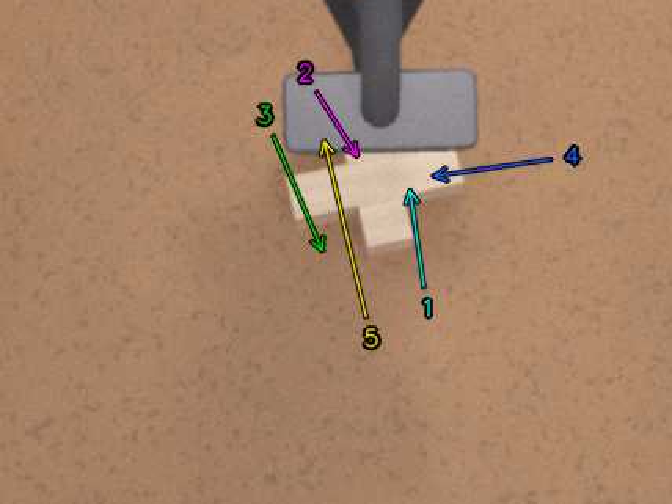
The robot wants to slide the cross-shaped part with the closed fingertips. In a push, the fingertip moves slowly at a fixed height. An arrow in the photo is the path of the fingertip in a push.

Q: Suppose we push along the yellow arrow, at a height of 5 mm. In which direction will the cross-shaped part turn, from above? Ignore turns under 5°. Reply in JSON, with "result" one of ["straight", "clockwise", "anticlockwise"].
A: {"result": "clockwise"}
